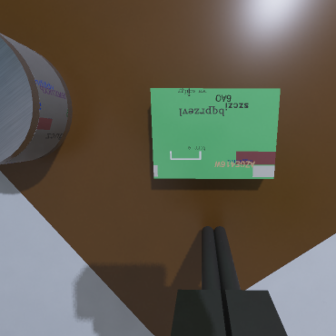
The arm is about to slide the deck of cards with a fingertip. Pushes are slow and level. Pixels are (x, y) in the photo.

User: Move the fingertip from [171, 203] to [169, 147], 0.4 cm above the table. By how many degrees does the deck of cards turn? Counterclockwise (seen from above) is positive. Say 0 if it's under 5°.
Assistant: -26
